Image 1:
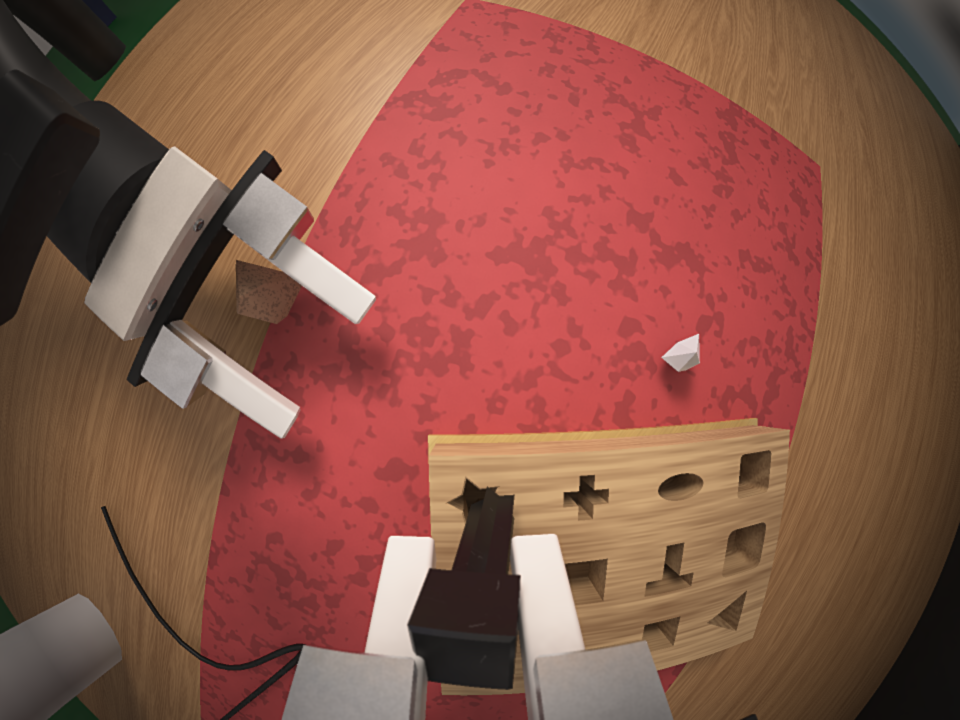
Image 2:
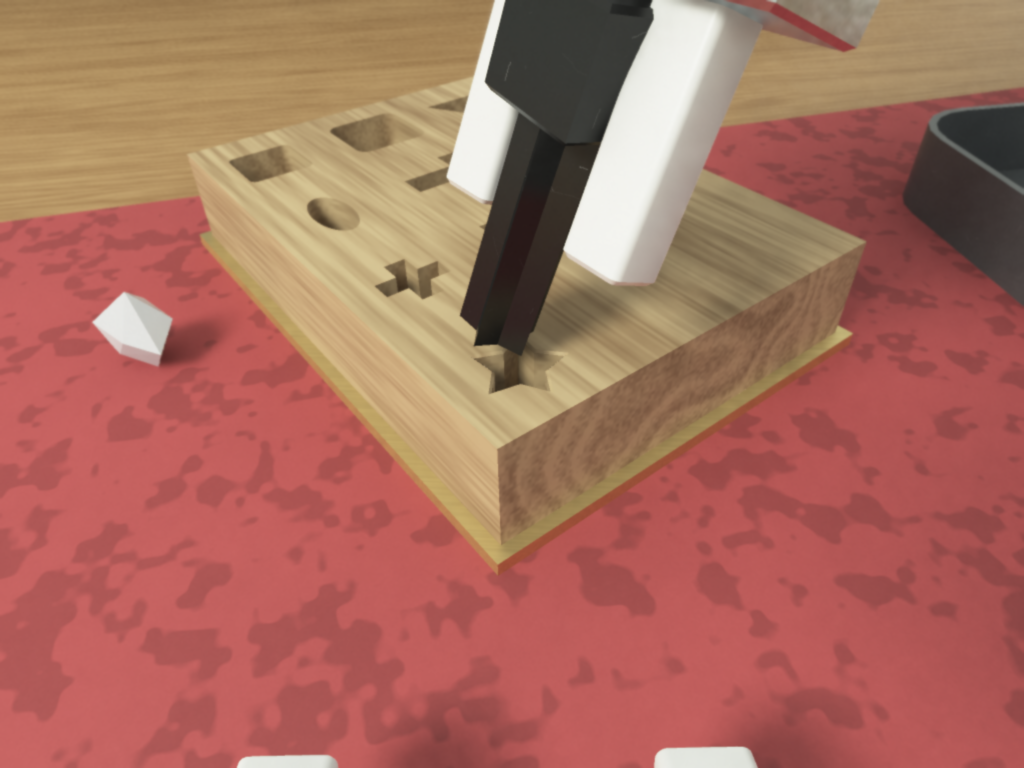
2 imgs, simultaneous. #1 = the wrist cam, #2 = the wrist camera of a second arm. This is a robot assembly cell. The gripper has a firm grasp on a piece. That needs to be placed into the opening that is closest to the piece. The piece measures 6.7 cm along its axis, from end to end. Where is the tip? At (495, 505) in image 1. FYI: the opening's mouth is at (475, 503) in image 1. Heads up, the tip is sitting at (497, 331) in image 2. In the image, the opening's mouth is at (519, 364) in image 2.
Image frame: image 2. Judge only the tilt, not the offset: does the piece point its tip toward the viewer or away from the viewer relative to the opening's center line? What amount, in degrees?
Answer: 1 degree toward

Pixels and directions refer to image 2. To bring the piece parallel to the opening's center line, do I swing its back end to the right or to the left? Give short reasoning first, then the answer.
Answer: Tip at (497, 331)
50 mm back along its center line: (577, 92)
If it were straight, that would be at (488, 82)
The difference has a component of 88.9 px to the right
At about 6.15 px/mm, that's 88.9 / 6.15 = 14.5 mm
Its back end leans asin(14.5 / 50) = 17° that way, so its tip points to the left
=> left

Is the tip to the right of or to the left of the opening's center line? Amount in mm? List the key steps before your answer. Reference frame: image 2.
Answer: Tip at (497, 331), opening at (519, 364)
Gap along the axis ≈ 4.8 mm
Pushed straight in, it lands at (497, 349)
Its miss has a component of 21.5 px to the left
Scale that way ≈ 4.82 px/mm
Offset = 21.5 / 4.82 = 4.5 mm
=> 4.5 mm left

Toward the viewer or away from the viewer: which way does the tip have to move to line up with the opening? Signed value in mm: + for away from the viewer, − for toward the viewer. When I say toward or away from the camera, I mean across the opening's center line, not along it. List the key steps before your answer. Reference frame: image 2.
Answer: Image 2: tip at (497, 331), opening at (519, 364)
Image 1: tip at (495, 505), opening at (475, 503)
Let g be the gap along the axis, d the offset away from image 2's camera, and s the offset to the right in image 2
s ≈ -4.5 mm
In image 2 it looks 7.0 mm out along the axis: 0.77 g + 0.64 d + 0.01 s = 7.0
In image 1 it looks 6.8 mm across the axis (right is positive): 0.79 d - 0.62 s = 6.8
Solving: g = 4.9 mm, d = 5.1 mm
=> -5.1

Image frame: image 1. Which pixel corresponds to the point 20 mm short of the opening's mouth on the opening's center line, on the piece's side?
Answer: (476, 522)

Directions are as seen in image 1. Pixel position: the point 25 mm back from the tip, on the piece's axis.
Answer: (486, 550)

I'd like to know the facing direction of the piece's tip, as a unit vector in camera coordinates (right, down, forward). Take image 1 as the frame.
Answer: [0.13, -0.18, 0.97]

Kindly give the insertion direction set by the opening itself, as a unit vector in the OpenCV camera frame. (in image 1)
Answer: [-0.02, 0.06, 1.00]

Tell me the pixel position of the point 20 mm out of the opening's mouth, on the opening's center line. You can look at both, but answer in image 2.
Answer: (518, 282)

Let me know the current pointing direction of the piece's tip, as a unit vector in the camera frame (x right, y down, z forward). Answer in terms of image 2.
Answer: [-0.28, 0.74, 0.62]

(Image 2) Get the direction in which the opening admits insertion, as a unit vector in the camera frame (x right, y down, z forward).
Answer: [0.01, 0.75, 0.66]

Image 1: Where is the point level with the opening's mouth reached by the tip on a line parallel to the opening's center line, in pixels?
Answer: (494, 501)

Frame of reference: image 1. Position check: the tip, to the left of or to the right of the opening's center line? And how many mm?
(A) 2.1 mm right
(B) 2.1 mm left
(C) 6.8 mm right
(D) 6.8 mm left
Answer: C

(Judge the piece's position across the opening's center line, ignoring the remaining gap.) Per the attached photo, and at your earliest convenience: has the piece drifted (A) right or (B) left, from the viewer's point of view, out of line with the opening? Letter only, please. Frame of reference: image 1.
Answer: A

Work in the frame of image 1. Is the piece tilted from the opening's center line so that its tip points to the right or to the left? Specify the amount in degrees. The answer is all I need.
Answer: 11 degrees right
